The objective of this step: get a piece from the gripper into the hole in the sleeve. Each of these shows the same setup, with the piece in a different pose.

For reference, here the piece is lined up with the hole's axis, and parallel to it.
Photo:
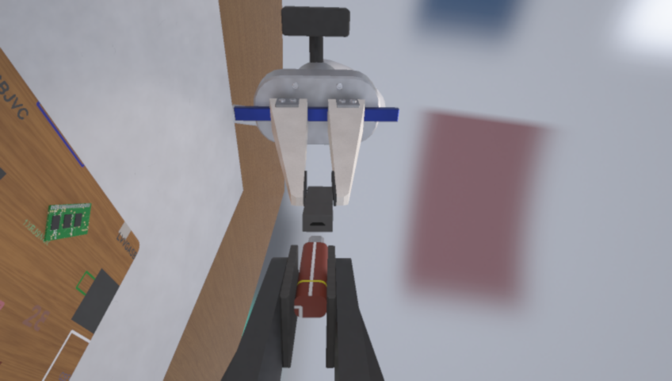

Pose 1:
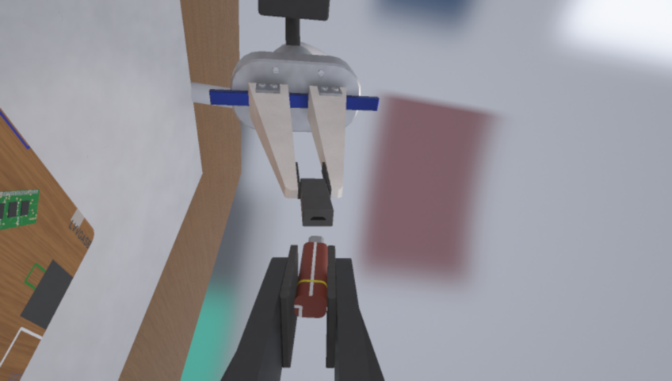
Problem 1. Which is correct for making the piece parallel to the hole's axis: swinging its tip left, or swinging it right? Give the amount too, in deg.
Left, 6 degrees
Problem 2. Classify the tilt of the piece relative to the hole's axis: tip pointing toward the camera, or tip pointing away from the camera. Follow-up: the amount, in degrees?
Away, 4 degrees
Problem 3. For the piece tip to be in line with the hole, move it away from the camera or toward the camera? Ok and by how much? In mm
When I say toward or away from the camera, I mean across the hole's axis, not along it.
Toward, 1.3 mm
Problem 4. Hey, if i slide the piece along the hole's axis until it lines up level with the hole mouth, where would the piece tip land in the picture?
[314, 222]
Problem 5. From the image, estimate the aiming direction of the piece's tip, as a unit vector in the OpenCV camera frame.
[-0.01, -0.34, 0.94]

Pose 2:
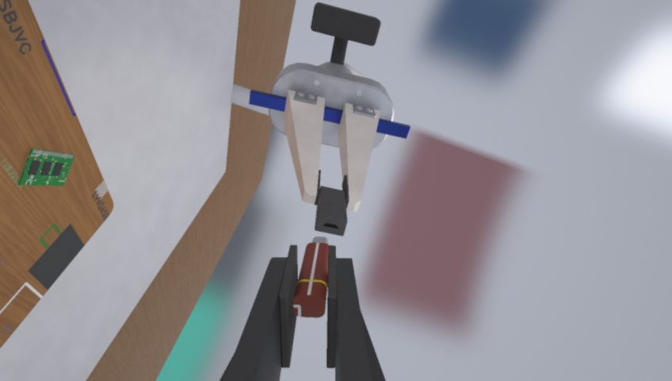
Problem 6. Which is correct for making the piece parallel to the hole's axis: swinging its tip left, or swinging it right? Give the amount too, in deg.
Left, 3 degrees
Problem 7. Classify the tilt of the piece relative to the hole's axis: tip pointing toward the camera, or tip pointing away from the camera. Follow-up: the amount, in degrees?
Away, 1 degree
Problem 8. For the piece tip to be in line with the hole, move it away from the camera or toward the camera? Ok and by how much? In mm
Away, 0.9 mm
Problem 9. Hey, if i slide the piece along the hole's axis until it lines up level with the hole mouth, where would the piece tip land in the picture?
[321, 223]
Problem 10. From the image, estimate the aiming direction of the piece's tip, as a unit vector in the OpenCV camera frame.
[0.03, -0.33, 0.94]

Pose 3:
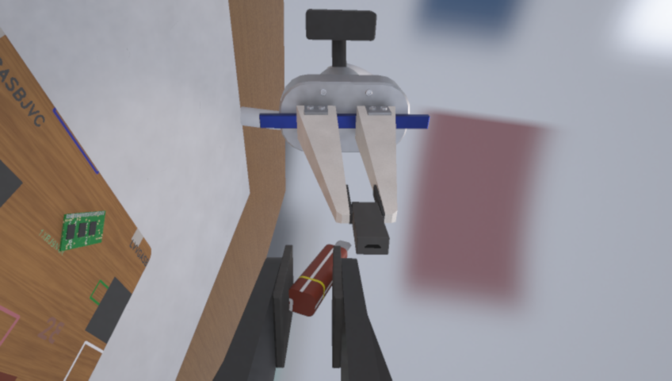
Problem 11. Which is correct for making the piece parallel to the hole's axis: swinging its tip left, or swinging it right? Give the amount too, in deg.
Left, 19 degrees
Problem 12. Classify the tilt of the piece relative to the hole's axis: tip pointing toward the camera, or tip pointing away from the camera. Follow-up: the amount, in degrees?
Away, 7 degrees
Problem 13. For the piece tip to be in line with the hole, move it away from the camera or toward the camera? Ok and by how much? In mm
Away, 4.3 mm
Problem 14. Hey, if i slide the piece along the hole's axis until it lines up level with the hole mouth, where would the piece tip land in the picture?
[344, 240]
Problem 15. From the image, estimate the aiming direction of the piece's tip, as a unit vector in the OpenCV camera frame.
[0.32, -0.27, 0.91]

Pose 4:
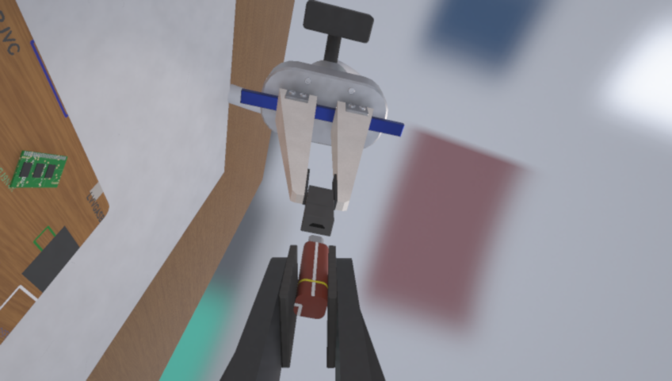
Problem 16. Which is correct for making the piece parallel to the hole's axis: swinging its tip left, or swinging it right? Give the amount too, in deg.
0 degrees
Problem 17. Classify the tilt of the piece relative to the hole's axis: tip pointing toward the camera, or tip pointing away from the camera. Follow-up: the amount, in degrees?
0 degrees
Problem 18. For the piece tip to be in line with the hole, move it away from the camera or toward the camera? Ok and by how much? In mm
0.0 mm
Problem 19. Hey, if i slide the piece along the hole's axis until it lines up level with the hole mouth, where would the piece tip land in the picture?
[317, 225]
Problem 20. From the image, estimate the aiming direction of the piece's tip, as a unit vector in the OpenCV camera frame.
[-0.01, -0.34, 0.94]
